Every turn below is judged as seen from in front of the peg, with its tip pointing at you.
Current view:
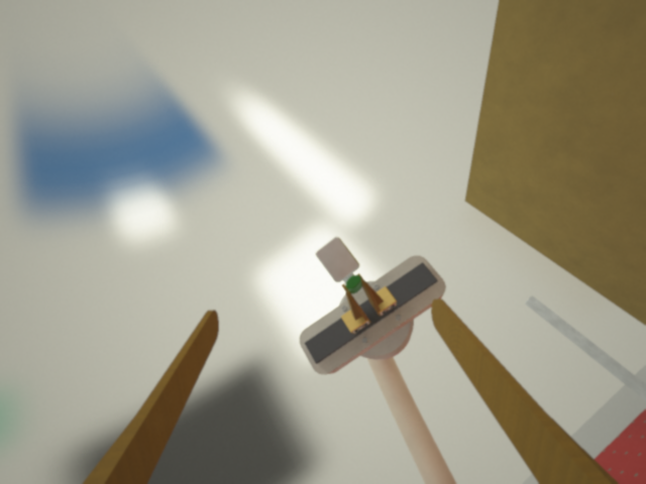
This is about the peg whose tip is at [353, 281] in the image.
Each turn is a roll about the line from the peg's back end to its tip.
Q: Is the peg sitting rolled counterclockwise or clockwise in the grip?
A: counterclockwise
